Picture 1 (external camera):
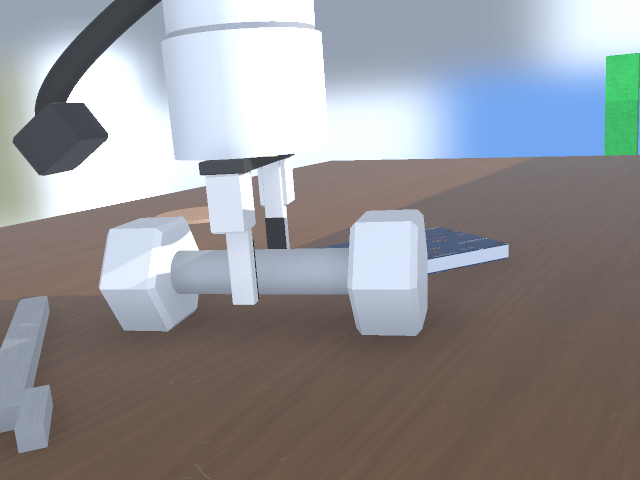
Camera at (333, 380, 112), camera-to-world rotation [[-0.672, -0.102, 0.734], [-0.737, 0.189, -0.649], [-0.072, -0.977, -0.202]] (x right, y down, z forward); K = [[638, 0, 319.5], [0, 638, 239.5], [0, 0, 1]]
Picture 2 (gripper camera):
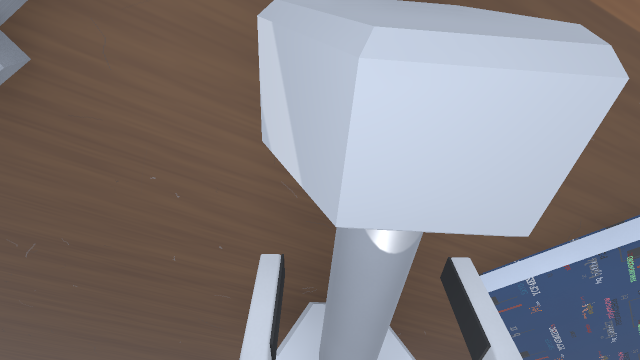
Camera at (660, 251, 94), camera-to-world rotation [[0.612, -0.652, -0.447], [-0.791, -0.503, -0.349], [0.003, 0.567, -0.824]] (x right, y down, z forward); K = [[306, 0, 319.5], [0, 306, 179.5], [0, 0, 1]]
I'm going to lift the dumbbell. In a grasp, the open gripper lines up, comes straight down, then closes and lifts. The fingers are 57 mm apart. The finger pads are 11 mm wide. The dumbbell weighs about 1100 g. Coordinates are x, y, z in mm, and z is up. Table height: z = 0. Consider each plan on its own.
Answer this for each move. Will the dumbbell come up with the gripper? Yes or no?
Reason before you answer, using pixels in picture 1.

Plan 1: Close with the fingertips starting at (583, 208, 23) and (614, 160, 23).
Open fingertips: (249, 297) and (283, 267)
Their height above the table: 23 mm
Way in: clear.
The fingers overlap it by 17 mm from their tips.
Width at the pads: 23 mm
Once gripped, the pads press on it head-on.
Weight: about 1100 g
Center of mass: (266, 271), 1 mm horizontally from the middle of where it's gripped
The pads can hold that.
Answer: Yes

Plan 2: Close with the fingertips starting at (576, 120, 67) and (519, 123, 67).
Open fingertips: (376, 185) and (458, 191)
Their height above the table: 67 mm
Way in: clear.
Between the pads: nothing. They close 10 mm short of it.
Answer: No
